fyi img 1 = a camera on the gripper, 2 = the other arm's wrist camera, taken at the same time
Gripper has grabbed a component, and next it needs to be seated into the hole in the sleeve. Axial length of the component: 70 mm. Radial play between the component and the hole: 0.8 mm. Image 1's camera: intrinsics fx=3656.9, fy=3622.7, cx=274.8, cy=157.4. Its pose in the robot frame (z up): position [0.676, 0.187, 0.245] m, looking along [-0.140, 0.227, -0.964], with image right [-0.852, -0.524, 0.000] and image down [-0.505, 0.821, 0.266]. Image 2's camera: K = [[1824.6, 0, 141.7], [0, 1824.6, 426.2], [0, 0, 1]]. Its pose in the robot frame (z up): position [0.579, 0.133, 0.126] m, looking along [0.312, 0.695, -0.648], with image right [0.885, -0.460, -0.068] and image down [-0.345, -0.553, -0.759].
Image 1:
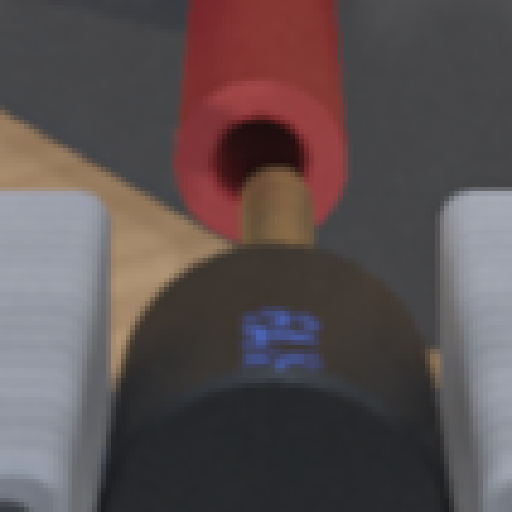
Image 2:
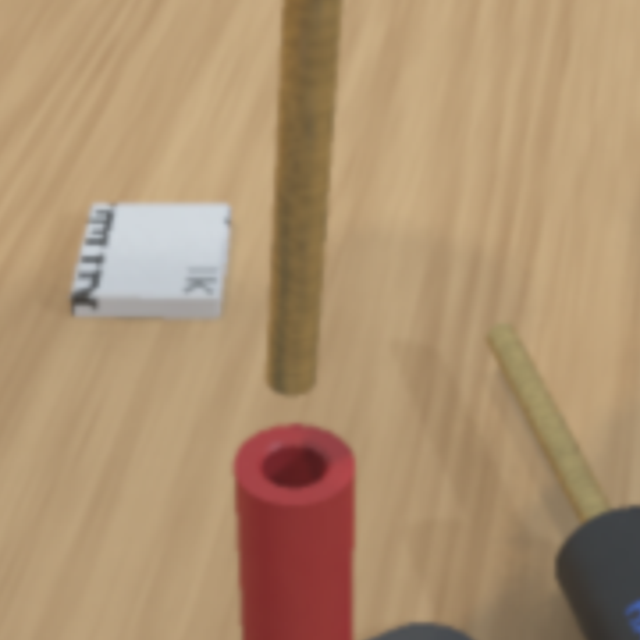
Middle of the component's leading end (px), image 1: (276, 204)
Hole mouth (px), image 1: (260, 163)
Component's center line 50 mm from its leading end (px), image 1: (275, 420)
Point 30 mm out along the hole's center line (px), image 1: (258, 301)
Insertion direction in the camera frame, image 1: [0.00, -0.27, 0.96]
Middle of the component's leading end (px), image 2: (290, 379)
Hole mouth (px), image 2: (294, 463)
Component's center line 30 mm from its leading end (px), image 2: (307, 85)
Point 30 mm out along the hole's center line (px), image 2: (289, 190)
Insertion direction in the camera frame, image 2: [0.07, 0.76, 0.65]
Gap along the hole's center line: 11.0 mm
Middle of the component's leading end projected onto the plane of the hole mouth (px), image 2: (292, 471)
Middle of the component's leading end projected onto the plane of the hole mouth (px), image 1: (276, 158)
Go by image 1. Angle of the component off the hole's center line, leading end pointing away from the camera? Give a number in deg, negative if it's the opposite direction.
+4
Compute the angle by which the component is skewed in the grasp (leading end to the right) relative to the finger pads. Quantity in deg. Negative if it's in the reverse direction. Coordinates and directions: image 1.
0
